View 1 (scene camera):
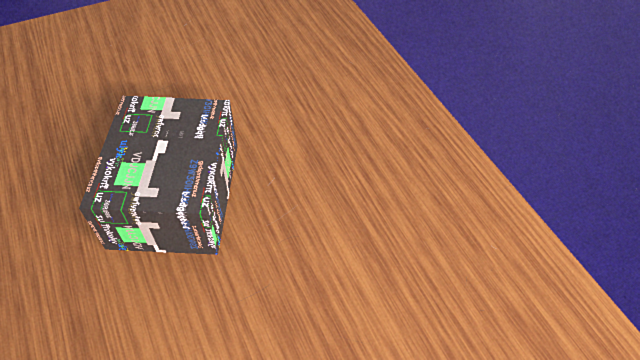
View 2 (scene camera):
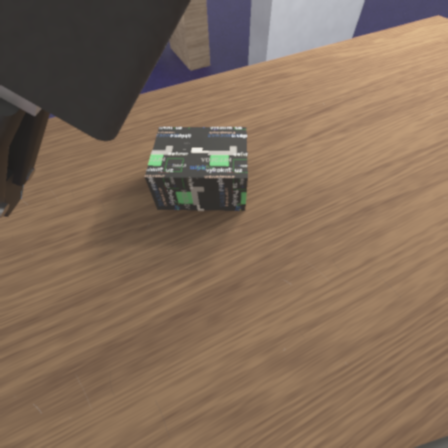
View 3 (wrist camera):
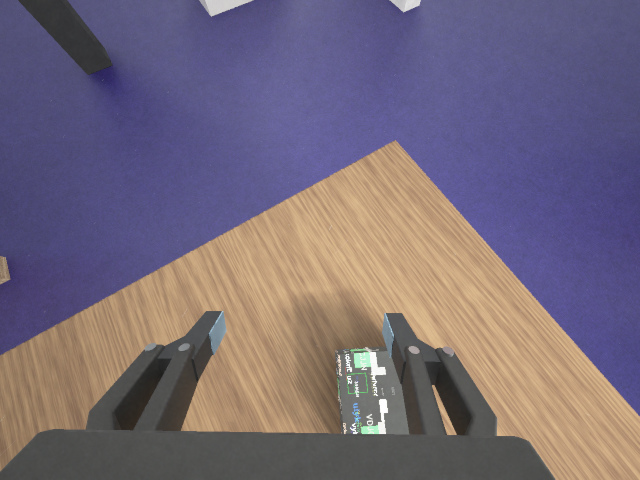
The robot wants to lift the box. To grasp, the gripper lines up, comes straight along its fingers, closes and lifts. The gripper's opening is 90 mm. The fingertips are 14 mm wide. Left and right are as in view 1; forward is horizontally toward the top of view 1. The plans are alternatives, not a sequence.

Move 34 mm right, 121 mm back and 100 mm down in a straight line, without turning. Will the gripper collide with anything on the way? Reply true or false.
true

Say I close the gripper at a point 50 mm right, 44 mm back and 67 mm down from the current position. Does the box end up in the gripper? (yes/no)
yes

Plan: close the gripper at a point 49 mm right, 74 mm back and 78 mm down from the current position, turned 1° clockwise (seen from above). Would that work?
Yes

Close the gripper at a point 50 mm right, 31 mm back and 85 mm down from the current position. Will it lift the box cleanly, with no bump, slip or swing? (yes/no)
yes

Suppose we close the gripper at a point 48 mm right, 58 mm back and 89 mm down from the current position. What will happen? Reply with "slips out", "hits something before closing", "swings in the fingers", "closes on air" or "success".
success

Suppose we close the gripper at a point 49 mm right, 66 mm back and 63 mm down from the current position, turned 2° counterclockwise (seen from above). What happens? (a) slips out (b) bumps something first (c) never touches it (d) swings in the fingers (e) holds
e
